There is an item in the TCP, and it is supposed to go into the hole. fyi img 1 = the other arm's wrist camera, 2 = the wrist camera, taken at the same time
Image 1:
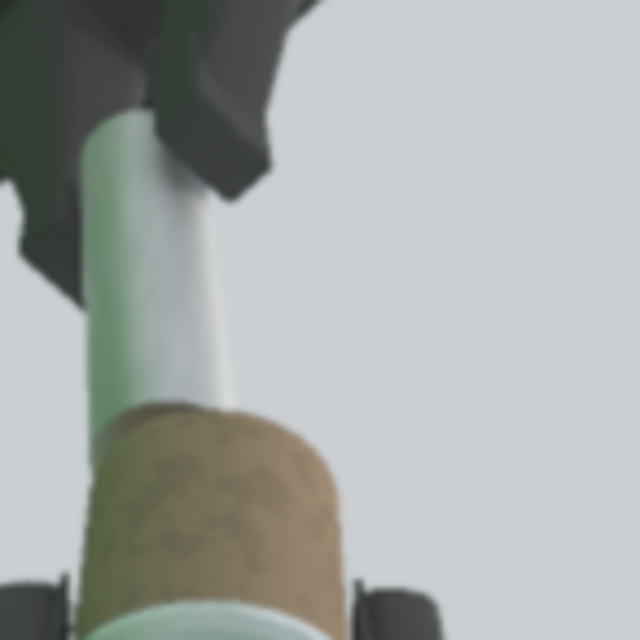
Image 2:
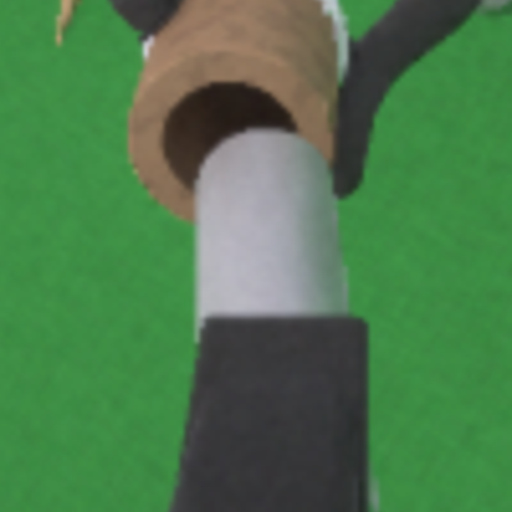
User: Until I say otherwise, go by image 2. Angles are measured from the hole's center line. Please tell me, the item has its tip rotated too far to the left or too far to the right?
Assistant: Too far to the left.
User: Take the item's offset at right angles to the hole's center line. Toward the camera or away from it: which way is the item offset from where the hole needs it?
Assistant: Away
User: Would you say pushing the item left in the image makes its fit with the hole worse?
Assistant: No
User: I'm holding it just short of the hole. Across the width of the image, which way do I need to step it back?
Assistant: To the left.
